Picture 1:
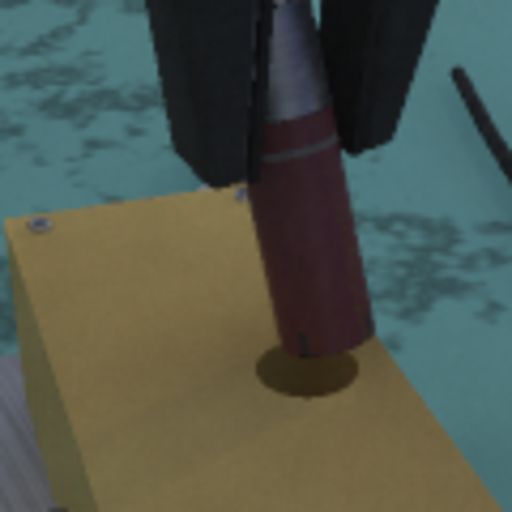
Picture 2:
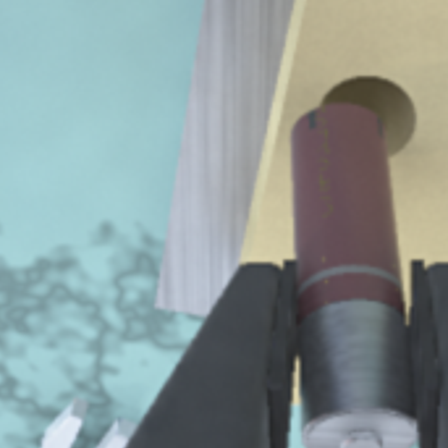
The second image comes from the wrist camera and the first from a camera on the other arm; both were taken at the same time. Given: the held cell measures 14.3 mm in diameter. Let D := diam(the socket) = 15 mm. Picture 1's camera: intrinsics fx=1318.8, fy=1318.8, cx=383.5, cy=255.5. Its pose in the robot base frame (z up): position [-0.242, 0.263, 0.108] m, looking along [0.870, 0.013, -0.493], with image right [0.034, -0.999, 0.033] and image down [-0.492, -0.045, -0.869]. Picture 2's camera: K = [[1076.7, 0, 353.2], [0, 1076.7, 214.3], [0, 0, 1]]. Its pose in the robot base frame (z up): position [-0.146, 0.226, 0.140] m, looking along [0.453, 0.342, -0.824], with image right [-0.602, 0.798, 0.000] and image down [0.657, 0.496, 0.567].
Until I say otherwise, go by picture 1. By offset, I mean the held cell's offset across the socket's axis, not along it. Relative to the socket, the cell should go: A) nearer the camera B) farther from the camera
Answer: A
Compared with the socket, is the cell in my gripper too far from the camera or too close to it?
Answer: It's too far from the camera.
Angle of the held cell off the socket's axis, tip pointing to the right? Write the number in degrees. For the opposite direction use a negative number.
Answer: 11.7
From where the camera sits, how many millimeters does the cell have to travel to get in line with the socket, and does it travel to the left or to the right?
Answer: 3.1 mm, to the left
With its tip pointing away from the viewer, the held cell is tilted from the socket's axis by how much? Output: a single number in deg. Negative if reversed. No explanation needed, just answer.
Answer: -11.5
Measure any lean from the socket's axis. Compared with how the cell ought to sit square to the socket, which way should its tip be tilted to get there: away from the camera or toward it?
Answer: Away from the camera
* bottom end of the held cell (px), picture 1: (328, 339)
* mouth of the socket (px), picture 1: (307, 367)
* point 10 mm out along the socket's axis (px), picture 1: (307, 309)
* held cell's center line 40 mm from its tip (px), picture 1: (273, 74)
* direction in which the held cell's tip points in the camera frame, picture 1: [0.18, 0.93, 0.31]
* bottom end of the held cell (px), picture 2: (337, 135)
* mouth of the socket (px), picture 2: (366, 120)
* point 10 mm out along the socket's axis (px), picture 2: (367, 154)
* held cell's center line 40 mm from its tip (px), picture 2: (355, 366)
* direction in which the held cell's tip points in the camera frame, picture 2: [-0.06, -0.77, 0.63]
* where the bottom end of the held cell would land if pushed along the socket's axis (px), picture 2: (338, 125)
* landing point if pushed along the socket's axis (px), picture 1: (328, 355)
